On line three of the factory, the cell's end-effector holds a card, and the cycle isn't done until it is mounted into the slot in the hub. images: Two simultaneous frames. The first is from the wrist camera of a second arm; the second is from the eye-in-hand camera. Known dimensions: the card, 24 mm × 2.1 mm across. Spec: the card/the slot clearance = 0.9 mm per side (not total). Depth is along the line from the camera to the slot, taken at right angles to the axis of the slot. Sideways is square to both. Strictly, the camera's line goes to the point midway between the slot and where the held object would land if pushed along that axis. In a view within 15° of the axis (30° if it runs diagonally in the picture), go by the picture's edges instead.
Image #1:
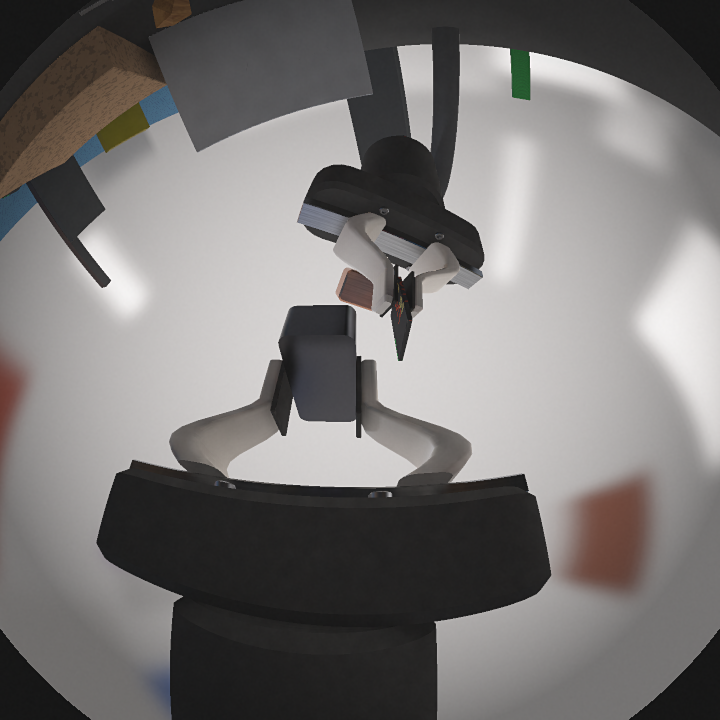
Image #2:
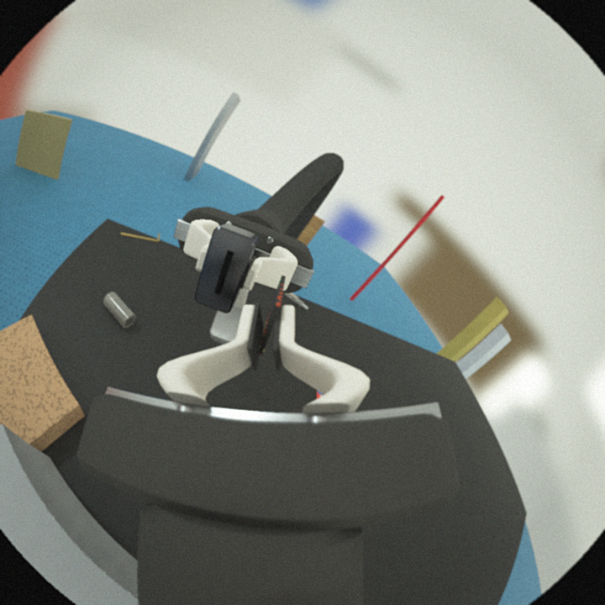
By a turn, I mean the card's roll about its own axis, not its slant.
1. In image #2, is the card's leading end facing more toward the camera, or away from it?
away

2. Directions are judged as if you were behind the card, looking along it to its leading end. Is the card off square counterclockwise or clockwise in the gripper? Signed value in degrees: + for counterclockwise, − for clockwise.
-20

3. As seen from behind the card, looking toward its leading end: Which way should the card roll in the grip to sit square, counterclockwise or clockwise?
counterclockwise
